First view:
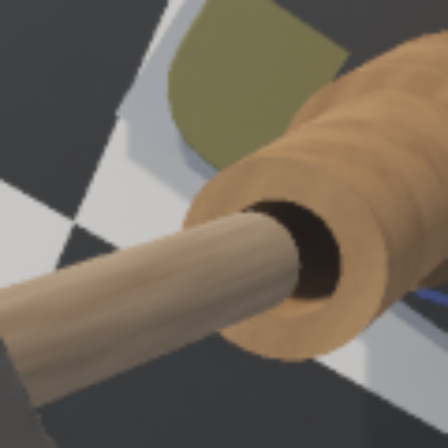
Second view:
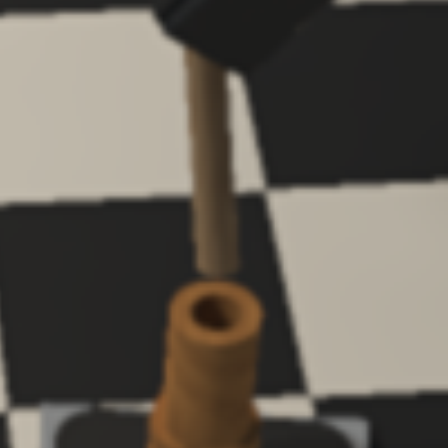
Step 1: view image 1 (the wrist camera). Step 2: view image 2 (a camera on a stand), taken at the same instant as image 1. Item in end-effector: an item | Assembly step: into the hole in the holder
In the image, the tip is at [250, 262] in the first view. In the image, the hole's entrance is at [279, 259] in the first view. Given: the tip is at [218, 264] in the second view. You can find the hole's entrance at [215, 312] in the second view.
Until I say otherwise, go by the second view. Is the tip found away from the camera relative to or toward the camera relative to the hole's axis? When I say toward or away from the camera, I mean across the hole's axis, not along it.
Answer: away
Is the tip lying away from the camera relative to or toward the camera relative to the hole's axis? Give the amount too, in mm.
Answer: 2.6 mm away
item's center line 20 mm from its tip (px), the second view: [213, 176]
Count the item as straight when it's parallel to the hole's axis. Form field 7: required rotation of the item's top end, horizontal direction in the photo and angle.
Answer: Right, 6.3°
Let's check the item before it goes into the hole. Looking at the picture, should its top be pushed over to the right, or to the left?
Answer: Right
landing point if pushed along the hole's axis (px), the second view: [214, 302]
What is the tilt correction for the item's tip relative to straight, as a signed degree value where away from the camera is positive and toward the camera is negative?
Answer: +1.5°
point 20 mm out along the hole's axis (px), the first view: [173, 334]
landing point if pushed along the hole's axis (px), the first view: [296, 230]
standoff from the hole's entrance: 9.3 mm
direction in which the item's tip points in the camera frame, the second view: [0.11, 0.74, 0.66]
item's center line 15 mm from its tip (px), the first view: [149, 299]
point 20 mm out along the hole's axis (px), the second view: [223, 229]
